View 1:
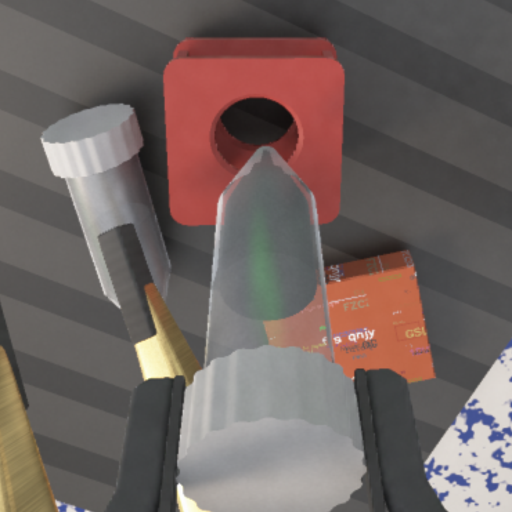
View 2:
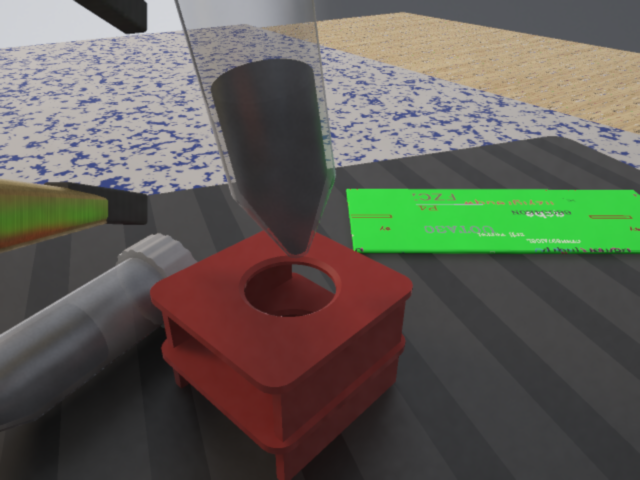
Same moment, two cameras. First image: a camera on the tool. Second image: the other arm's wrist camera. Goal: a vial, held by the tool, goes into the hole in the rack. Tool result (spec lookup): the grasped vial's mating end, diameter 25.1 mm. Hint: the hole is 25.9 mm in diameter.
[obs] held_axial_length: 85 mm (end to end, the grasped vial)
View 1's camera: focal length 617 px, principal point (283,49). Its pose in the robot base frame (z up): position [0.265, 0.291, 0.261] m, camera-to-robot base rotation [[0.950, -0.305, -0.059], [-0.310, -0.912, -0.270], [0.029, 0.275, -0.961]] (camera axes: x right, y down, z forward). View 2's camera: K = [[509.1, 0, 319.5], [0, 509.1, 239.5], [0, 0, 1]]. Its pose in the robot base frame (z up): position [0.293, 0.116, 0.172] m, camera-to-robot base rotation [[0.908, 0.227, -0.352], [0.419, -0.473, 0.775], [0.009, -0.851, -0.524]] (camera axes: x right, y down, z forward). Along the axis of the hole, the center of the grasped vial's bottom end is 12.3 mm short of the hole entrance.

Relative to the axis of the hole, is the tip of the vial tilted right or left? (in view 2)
right
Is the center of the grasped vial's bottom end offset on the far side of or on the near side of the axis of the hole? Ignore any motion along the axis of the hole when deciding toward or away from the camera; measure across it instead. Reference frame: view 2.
near side
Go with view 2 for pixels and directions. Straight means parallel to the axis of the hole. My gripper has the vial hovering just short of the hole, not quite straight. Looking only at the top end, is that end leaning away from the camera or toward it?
Toward the camera.
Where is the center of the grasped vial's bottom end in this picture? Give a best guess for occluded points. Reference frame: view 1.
(266,154)
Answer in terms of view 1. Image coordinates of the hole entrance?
(256,138)
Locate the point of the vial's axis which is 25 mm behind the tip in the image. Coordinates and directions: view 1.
(267,216)
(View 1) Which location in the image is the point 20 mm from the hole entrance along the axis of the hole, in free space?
(255,167)
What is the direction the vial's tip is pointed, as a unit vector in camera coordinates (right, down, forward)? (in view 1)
[-0.04, -0.47, 0.88]
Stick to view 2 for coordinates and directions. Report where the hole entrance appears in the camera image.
(290,283)
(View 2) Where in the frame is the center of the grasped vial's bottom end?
(297,250)
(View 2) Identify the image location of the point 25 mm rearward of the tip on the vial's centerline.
(281,170)
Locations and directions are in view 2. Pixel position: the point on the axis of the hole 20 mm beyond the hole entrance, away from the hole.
(288,221)
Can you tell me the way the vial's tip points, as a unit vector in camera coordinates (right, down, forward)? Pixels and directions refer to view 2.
[0.13, 0.75, 0.65]
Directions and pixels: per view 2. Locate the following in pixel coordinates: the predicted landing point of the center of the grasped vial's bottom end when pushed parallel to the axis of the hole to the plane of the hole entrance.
(298,287)
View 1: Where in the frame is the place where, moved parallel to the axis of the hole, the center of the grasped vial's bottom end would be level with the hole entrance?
(266,137)
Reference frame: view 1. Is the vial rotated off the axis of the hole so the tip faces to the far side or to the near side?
near side
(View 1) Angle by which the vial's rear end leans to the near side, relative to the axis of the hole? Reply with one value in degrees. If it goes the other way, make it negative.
-11.9
